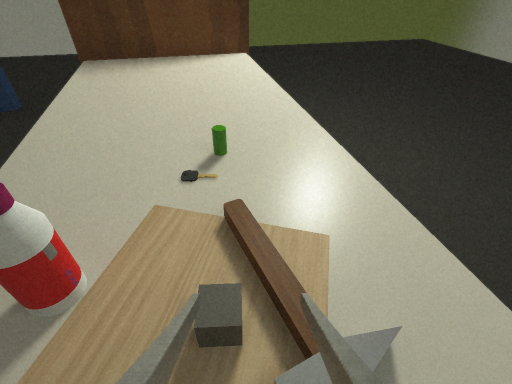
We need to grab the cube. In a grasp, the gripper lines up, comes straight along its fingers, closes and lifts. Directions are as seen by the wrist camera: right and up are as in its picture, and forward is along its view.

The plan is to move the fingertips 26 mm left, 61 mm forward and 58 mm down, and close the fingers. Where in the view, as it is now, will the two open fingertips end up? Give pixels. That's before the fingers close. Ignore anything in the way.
(183, 340) and (256, 340)

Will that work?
Yes

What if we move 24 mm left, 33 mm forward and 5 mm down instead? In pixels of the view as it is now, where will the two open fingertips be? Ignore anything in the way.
(176, 288) and (260, 288)

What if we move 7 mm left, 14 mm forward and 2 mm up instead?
(194, 287) and (286, 287)

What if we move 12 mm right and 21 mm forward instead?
(224, 286) and (312, 286)

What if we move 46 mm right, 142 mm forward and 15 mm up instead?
(266, 236) and (320, 236)
